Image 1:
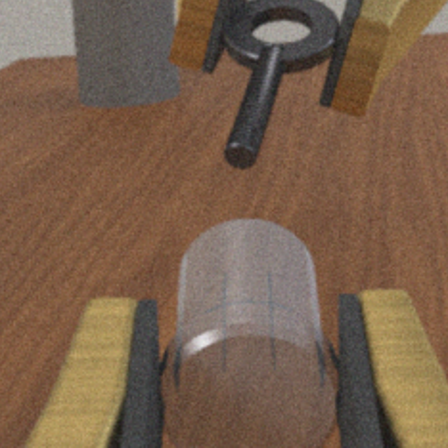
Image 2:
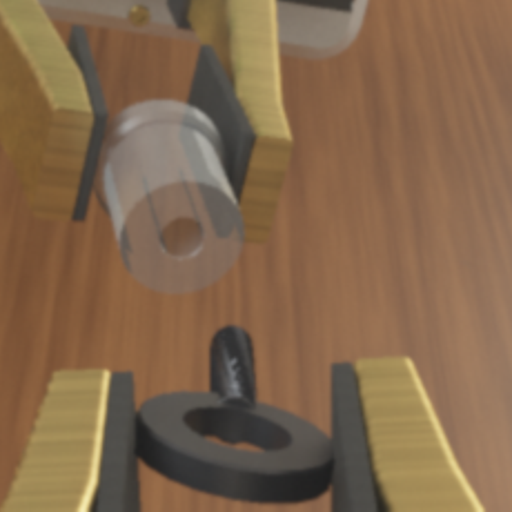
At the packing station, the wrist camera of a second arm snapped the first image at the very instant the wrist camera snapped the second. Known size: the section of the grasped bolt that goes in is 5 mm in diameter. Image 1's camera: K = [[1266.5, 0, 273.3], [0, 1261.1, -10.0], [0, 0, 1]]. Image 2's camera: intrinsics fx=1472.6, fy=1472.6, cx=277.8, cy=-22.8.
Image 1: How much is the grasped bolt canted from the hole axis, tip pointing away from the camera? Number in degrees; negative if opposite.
14
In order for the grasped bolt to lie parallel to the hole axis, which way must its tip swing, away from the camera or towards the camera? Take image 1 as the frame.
towards
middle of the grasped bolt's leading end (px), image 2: x=231, y=345
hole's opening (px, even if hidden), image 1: x=247, y=277
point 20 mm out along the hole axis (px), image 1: x=245, y=197
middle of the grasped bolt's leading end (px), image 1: x=239, y=157
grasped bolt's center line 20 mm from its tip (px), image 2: x=233, y=403
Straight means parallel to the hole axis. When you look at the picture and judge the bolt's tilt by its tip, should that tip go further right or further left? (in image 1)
The tip should go further right.
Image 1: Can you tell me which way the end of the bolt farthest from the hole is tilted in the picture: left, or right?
Right
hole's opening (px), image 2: x=182, y=238
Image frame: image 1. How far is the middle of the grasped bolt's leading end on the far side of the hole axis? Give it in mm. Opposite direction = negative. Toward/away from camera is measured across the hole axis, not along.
-1.7
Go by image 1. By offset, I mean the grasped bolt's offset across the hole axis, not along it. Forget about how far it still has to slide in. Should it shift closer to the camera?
No
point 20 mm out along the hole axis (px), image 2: x=209, y=318
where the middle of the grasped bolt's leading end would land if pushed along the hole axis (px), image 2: x=190, y=227
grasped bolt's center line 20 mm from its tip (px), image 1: x=267, y=73
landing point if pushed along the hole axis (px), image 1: x=241, y=266
